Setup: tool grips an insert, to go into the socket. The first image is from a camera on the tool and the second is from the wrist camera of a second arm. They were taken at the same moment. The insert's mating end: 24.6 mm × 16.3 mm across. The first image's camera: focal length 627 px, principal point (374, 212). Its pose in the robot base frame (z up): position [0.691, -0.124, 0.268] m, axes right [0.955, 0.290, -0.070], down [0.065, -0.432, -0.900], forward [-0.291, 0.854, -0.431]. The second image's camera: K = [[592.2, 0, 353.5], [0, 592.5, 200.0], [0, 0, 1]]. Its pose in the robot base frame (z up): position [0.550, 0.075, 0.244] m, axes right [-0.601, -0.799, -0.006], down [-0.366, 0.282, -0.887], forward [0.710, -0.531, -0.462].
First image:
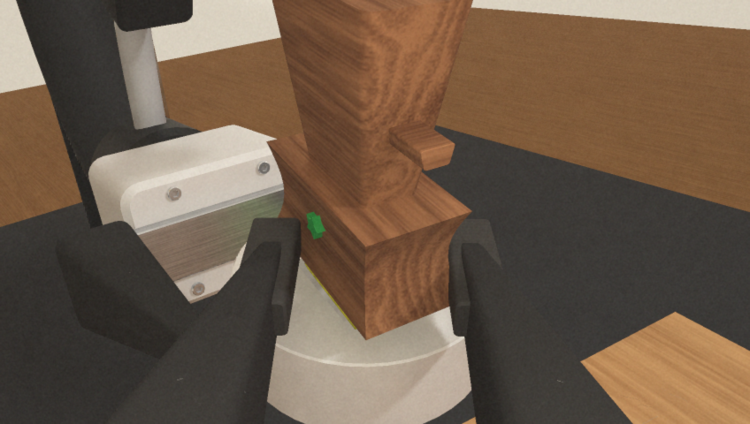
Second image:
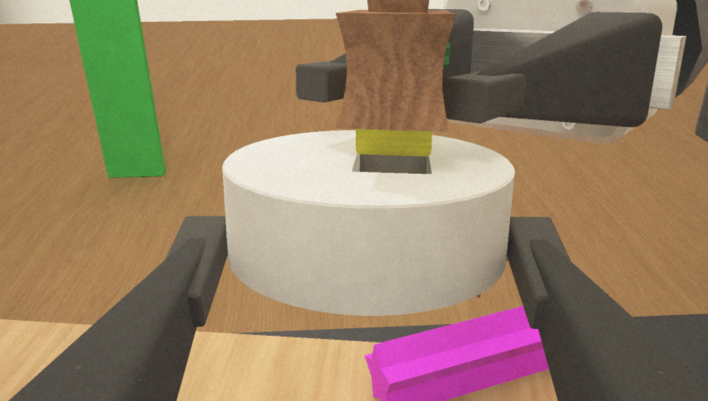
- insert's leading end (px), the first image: (360, 286)
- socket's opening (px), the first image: (348, 277)
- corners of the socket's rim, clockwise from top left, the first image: (293, 260), (352, 240), (407, 295), (343, 321)
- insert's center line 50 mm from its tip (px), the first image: (359, 76)
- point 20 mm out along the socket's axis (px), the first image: (347, 206)
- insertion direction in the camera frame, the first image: [-0.01, 0.84, 0.55]
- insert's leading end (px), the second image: (395, 143)
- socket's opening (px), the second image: (392, 157)
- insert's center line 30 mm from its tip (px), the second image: (399, 9)
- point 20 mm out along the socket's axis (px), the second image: (395, 68)
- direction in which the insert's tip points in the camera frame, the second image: [-0.01, 0.95, 0.32]
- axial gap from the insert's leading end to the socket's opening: 2.0 mm
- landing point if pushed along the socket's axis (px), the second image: (395, 151)
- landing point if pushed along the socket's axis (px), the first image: (360, 293)
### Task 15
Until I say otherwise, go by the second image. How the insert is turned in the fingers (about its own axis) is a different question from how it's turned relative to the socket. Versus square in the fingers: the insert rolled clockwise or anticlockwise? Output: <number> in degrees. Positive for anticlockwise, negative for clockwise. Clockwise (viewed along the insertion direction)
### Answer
30
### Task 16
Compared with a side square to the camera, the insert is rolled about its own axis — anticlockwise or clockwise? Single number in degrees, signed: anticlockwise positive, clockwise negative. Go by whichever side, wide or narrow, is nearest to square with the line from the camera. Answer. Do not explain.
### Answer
-2
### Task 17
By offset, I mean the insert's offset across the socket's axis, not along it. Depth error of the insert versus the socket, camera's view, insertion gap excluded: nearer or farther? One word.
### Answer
farther
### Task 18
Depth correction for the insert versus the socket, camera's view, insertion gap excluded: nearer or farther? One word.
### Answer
nearer
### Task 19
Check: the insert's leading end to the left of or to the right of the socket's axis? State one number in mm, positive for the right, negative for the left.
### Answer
0.6
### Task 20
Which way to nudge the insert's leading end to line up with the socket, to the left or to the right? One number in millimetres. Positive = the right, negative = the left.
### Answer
-0.6
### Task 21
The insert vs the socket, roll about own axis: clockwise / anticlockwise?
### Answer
clockwise
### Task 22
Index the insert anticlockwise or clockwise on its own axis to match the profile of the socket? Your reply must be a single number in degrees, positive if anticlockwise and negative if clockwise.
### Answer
2
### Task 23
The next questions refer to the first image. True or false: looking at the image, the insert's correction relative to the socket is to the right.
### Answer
False
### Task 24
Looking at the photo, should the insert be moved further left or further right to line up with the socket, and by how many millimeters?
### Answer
Further left, 2.7 mm
